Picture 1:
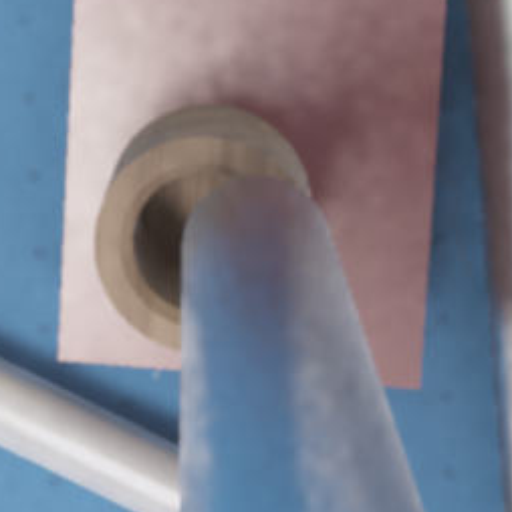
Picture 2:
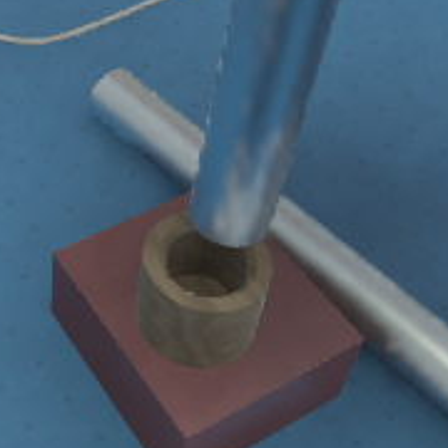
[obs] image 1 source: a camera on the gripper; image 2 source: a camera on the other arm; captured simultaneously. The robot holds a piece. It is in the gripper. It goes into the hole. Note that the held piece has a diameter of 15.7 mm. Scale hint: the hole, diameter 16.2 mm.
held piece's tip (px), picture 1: (257, 248)
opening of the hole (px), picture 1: (204, 246)
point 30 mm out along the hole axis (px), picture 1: (195, 335)
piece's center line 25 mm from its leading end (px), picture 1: (268, 321)
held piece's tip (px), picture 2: (229, 214)
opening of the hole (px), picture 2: (207, 258)
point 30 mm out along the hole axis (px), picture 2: (231, 150)
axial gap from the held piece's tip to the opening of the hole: 0.73 cm
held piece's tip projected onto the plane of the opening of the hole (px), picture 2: (223, 239)
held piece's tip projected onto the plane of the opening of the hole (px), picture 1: (256, 230)
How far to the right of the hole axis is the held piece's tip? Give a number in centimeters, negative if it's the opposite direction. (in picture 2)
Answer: +0.22
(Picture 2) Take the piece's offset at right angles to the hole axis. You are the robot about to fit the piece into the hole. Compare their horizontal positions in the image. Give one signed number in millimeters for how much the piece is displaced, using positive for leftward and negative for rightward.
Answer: -2.2 mm
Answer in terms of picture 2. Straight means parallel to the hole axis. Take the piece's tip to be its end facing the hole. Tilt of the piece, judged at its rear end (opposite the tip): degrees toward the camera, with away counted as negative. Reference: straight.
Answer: -2°
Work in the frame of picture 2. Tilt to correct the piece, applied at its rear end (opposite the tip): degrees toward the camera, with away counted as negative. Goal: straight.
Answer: 2°
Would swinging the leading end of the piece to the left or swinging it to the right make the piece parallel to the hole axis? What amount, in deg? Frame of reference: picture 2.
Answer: 1° right
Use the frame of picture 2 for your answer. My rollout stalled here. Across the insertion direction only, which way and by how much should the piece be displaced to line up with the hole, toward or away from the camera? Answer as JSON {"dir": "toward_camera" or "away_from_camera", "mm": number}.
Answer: {"dir": "toward_camera", "mm": 5.7}
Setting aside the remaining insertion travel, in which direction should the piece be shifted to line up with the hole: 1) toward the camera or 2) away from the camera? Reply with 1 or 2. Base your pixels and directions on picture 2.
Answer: 1
